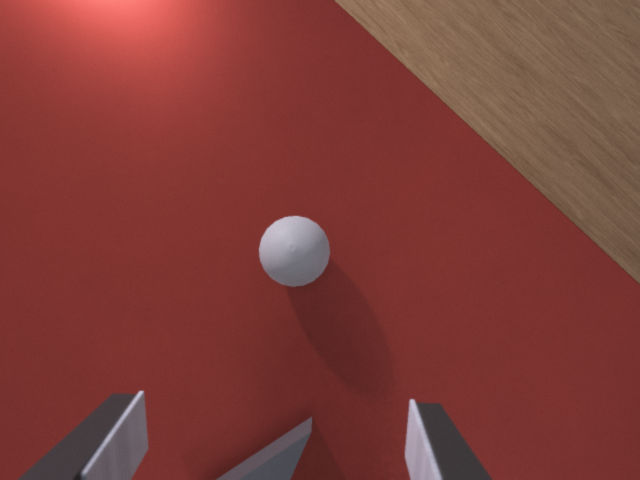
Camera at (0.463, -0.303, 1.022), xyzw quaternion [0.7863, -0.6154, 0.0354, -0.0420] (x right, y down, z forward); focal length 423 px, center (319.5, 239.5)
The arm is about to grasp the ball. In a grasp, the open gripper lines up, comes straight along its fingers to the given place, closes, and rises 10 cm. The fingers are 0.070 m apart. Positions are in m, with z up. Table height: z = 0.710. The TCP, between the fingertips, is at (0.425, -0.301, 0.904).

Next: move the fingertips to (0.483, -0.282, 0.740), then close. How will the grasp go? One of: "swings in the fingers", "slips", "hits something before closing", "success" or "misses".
success
